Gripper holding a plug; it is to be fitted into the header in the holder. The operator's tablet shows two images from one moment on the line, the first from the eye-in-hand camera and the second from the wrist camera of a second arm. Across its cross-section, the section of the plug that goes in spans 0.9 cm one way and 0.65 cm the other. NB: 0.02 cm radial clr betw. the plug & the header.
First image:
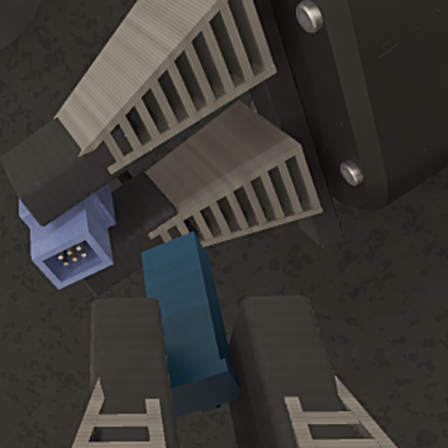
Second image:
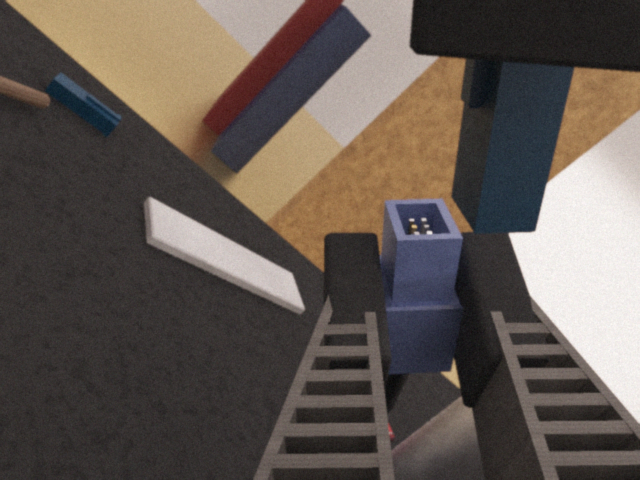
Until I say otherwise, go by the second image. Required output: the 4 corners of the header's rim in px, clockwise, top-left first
(394, 204), (435, 203), (450, 233), (405, 234)

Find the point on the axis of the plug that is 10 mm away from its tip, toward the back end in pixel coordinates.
(506, 128)

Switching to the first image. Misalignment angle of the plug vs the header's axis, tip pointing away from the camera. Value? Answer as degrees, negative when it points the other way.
-1

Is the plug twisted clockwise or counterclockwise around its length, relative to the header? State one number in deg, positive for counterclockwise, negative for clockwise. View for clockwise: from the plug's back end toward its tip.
0

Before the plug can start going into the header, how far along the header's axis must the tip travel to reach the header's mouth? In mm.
12 mm

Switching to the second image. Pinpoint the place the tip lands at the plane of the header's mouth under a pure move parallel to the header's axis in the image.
(473, 297)

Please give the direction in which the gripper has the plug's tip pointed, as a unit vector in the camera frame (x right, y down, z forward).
[0.00, 0.87, 0.49]

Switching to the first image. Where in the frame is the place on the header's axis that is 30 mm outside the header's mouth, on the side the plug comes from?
(86, 393)

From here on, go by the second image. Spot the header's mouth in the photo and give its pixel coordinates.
(421, 218)

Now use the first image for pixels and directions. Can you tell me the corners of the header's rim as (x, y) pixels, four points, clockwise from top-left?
(41, 261), (85, 239), (103, 262), (61, 282)

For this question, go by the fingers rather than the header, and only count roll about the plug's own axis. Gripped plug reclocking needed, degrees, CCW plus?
-30°

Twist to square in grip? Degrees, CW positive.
+30°

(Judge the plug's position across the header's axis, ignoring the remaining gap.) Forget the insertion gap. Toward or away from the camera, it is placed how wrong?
Too much toward the camera

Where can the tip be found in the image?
(175, 253)

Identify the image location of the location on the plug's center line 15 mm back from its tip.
(187, 324)

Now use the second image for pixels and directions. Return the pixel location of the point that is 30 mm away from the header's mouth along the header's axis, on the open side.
(445, 11)

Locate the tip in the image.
(490, 215)

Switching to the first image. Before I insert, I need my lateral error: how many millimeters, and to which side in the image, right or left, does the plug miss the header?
18 mm, right

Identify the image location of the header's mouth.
(72, 261)

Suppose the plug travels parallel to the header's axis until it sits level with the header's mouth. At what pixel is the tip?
(162, 207)

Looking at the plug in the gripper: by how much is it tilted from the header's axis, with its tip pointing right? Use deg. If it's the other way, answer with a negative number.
4

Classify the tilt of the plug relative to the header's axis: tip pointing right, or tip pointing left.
Right
